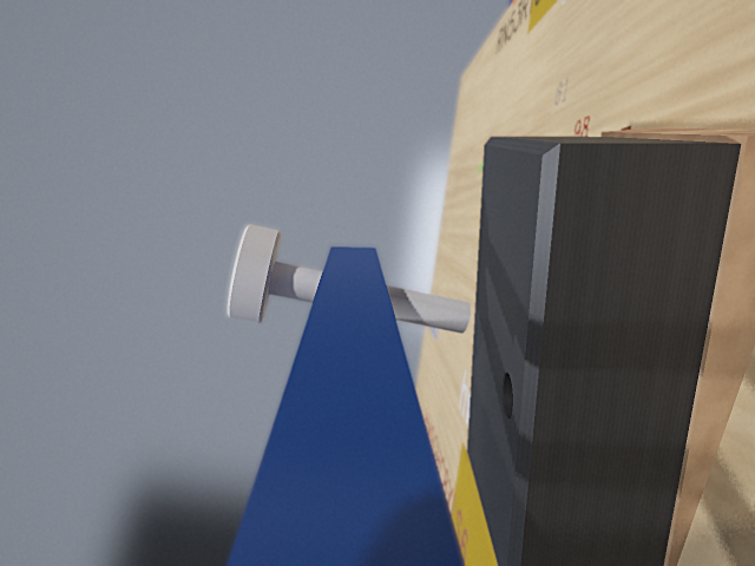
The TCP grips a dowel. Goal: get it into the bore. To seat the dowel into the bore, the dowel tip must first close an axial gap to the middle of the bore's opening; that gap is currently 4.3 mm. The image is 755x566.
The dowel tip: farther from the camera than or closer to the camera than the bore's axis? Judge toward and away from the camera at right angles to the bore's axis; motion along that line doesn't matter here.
Farther
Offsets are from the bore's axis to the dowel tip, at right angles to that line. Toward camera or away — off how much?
16.0 mm away from the camera.
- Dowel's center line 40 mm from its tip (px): (265, 276)
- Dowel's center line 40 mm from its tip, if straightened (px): (264, 316)
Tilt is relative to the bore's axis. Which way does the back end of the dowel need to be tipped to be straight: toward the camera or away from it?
The back end needs to be tipped away from the camera.
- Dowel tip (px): (464, 317)
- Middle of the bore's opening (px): (507, 395)
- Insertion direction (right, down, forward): [1.00, 0.00, 0.00]
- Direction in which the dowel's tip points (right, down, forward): [0.97, 0.21, 0.15]
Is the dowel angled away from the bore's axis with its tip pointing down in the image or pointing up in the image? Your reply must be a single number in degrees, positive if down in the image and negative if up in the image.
10
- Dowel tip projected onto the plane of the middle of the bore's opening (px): (486, 317)
